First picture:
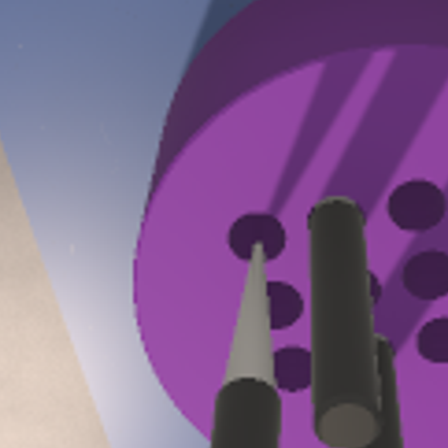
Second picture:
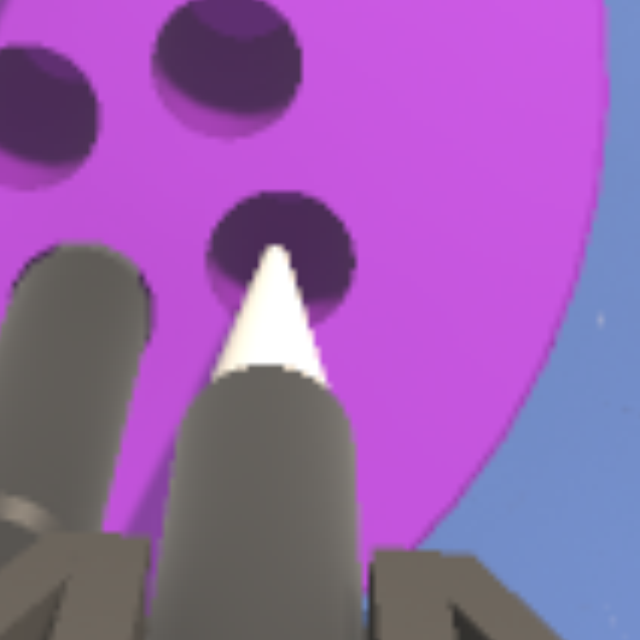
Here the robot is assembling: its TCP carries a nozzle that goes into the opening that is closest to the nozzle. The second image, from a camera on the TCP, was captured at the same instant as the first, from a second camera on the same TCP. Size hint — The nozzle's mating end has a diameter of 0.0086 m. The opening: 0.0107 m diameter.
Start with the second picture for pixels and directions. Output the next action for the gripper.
Shift the nozzle 0.8 mm toward the bottom of the picture. Then slide it straight in.
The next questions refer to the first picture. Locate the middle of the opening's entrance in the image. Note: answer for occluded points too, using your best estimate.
[257, 238]
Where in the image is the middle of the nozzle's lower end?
[258, 247]
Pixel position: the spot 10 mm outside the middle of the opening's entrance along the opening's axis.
[255, 265]
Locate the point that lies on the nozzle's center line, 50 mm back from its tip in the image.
[247, 409]
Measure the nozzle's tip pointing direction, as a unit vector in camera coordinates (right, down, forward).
[0.05, -0.43, 0.90]
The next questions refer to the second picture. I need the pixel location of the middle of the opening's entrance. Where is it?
[280, 262]
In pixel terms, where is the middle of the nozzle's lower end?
[275, 258]
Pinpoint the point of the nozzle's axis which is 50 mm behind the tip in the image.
[265, 455]
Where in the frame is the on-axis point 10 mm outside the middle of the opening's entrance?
[278, 294]
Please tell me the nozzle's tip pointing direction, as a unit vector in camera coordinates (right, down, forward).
[0.04, -0.23, 0.97]
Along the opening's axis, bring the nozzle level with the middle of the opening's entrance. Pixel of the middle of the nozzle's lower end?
[275, 251]
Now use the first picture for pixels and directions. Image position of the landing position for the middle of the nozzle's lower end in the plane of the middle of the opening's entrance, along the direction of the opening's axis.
[258, 241]
